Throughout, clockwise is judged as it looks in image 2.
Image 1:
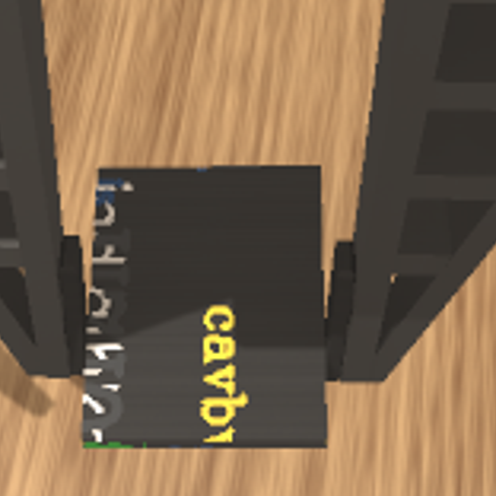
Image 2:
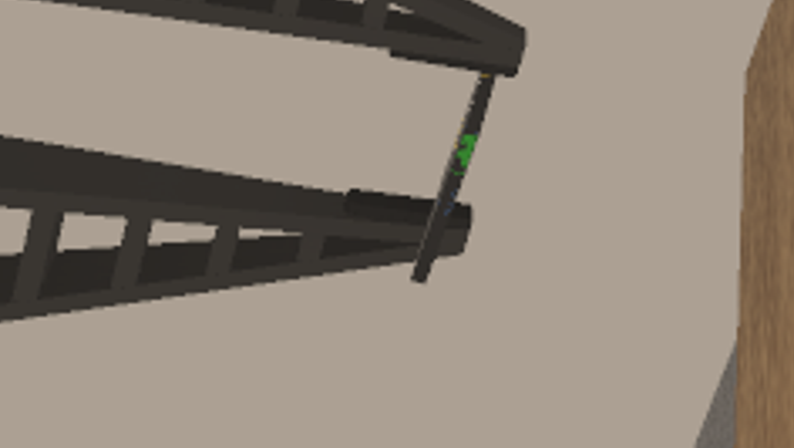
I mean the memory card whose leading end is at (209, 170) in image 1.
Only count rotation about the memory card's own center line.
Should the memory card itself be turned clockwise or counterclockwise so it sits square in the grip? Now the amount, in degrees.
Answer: 2.9° counterclockwise

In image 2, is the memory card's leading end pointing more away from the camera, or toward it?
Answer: toward

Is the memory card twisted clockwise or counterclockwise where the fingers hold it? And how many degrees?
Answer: 2.9° clockwise
